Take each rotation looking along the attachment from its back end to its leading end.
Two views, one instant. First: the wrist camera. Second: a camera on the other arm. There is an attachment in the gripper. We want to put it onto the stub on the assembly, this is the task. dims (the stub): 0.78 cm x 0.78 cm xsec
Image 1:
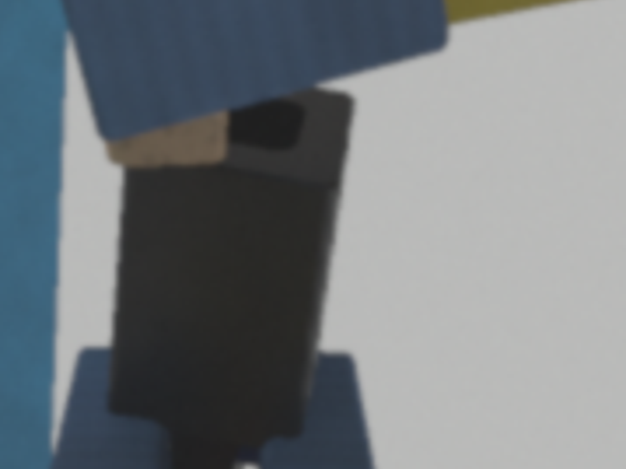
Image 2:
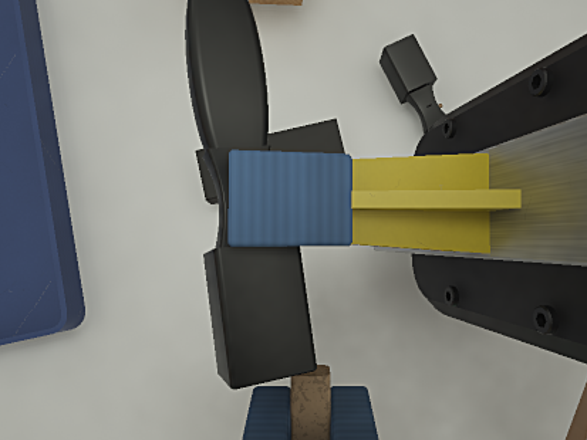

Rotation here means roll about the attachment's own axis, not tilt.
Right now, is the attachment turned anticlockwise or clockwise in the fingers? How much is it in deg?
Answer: 10° anticlockwise

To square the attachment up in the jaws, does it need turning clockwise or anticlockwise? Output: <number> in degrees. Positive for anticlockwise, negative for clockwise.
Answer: -10
